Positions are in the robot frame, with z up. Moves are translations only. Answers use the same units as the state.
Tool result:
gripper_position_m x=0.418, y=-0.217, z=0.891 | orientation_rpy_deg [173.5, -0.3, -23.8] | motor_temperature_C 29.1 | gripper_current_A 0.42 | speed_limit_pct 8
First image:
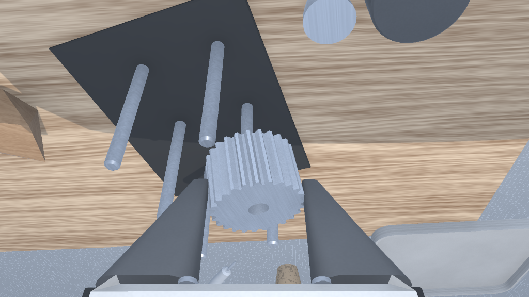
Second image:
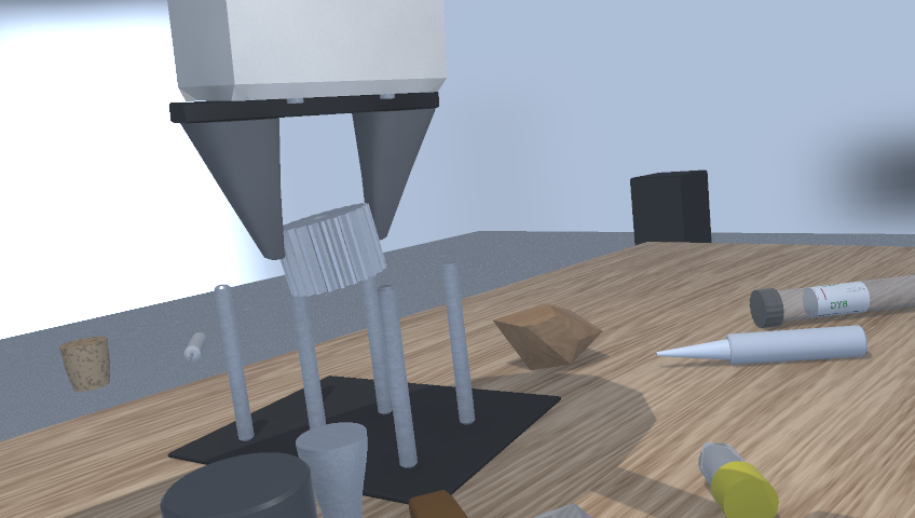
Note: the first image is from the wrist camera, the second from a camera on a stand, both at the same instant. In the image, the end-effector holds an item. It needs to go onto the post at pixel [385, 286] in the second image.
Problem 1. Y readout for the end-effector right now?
-0.217
